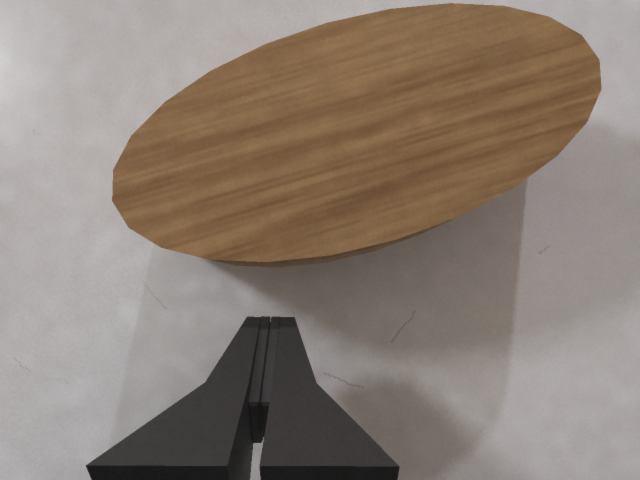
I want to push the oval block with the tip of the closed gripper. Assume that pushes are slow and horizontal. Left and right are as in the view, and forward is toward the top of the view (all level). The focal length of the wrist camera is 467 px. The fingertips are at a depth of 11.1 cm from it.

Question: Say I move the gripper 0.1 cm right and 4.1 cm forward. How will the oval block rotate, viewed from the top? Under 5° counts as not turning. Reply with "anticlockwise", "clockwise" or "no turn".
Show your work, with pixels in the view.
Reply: The push goes from [272, 334] to [277, 166].
In the view, it goes mostly up.
The center of mass is at [354, 150].
The push's line passes left of the center of mass.
Pushing up, left of the center of mass, turns it clockwise.
Answer: clockwise

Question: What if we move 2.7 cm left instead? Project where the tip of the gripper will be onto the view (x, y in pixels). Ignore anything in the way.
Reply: [156, 334]
